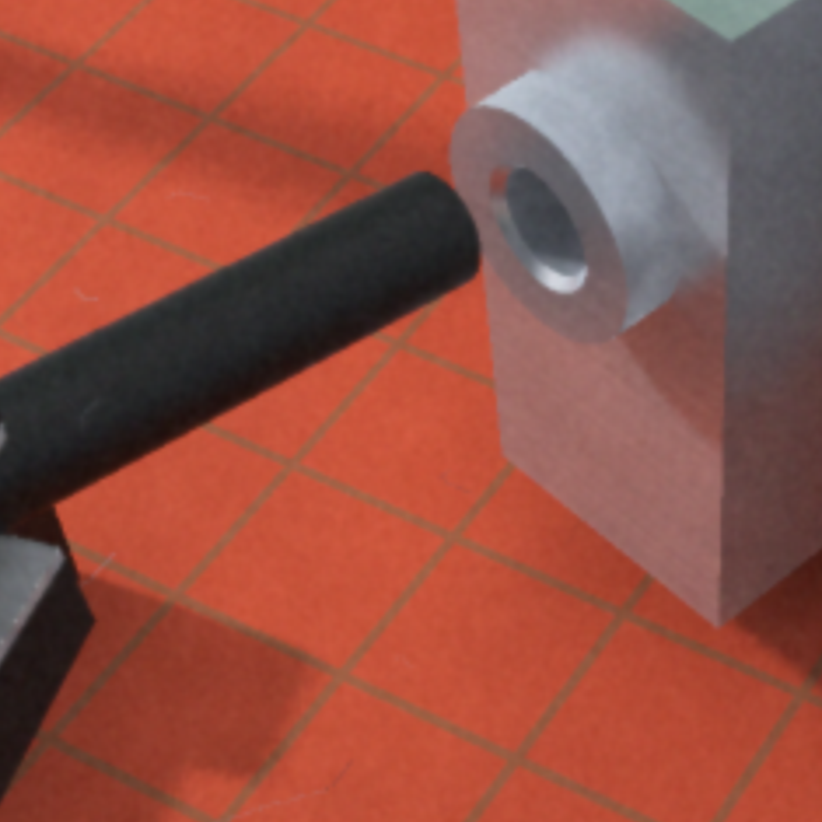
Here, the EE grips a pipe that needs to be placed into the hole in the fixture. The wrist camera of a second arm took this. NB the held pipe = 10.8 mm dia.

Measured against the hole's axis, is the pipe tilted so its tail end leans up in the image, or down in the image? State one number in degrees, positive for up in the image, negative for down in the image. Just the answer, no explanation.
4
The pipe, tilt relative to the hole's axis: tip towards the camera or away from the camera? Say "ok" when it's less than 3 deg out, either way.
Away
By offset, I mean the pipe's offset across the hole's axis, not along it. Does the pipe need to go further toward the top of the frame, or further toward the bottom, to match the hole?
Further toward the bottom
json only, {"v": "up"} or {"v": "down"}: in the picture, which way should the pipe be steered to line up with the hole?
{"v": "down"}
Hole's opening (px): [536, 228]
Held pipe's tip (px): [440, 228]
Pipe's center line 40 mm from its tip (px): [74, 417]
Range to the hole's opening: 20.9 cm
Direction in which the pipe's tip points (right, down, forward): [0.68, -0.51, 0.52]
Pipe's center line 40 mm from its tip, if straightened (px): [76, 461]
